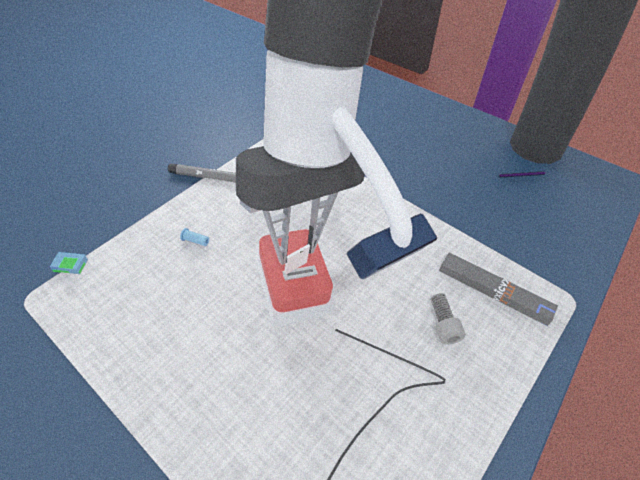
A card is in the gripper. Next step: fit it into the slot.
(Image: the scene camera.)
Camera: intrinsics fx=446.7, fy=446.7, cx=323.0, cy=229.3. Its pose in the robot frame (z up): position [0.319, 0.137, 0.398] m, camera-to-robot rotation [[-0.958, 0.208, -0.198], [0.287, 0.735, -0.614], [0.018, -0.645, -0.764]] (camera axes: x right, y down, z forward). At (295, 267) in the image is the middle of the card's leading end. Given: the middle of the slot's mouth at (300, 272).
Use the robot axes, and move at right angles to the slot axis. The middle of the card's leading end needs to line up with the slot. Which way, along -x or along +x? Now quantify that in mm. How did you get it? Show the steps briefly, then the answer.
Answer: Move right ≈ 4.8 mm, along [-0.94, 0.34, -0.09]
Move to the far side ≈ -0.4 mm, along [-0.33, -0.94, -0.03]
x: 4.8 × -0.94 + -0.4 × -0.33 = -4.4 mm
Answer: -x, 4.4 mm

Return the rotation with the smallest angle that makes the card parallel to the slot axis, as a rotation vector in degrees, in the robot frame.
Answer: [9, -1, 1]

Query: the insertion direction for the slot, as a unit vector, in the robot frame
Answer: [0.09, 0.00, -1.00]

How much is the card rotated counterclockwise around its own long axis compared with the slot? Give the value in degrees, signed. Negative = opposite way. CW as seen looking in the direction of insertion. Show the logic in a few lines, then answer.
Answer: Across its leading end, its midline runs from (285, 273) to (305, 262)
Matched to the slot, that would run from (283, 270) to (307, 265)
So it's rolled about 21° counterclockwise
Answer: 21

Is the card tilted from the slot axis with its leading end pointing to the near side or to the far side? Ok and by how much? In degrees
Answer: far side, 9 degrees

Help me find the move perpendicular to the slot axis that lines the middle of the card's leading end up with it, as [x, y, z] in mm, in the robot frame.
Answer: [-4.4, 1.9, -0.4]

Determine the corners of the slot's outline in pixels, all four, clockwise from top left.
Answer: (286, 273), (312, 268), (313, 271), (287, 276)

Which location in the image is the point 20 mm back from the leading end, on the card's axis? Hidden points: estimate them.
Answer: (297, 257)

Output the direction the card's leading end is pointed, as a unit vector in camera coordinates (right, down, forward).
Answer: [-0.13, 0.54, 0.83]

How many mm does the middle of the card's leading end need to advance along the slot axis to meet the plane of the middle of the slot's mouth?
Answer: 6.0 mm

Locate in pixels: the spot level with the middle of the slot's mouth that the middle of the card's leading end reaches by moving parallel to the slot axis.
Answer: (295, 271)

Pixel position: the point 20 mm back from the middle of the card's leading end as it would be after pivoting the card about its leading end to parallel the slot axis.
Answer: (296, 254)

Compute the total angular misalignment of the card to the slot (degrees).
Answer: 9 degrees
